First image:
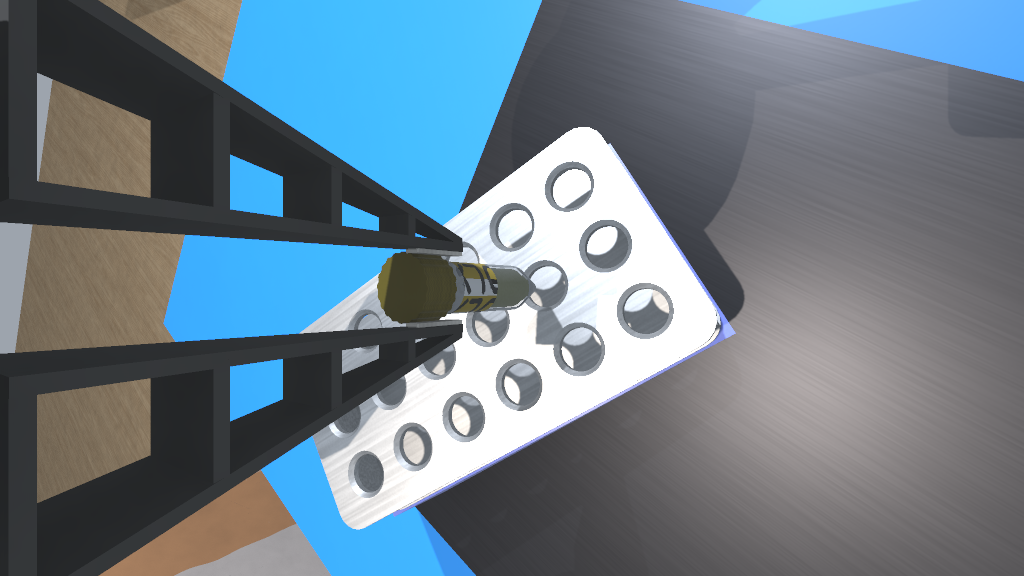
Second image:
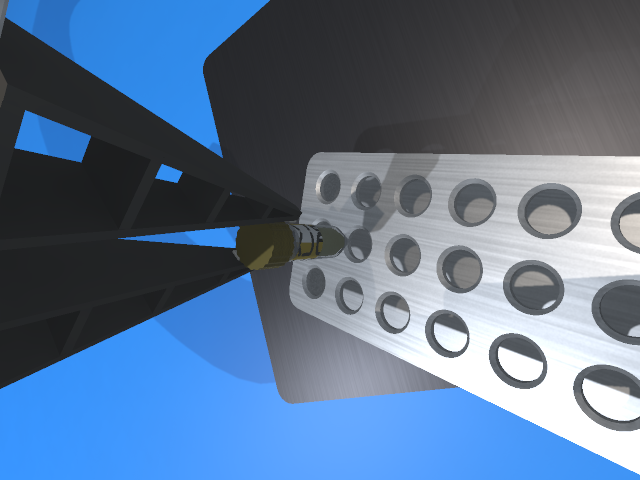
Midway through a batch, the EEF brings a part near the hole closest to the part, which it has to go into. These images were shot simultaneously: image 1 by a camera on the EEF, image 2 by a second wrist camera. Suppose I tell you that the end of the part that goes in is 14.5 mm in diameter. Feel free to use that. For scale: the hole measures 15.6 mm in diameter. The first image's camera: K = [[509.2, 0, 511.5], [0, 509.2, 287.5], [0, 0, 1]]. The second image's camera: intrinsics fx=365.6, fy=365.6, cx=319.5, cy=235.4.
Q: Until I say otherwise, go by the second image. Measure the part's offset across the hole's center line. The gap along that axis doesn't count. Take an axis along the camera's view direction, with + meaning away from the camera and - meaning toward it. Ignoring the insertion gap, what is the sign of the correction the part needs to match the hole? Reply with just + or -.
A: +

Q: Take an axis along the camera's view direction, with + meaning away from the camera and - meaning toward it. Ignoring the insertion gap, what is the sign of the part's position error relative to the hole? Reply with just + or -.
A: -

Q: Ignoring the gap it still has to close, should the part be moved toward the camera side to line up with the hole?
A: No

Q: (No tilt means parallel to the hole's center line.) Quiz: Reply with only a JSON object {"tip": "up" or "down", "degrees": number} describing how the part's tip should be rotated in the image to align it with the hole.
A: {"tip": "down", "degrees": 2}

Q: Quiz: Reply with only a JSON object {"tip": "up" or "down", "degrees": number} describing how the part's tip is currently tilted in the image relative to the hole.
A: {"tip": "up", "degrees": 2}

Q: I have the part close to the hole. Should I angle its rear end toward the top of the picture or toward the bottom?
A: Top

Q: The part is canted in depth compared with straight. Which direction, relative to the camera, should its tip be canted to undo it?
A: Toward the camera

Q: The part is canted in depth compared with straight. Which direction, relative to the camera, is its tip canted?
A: Away from the camera

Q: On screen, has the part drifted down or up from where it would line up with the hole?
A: Up
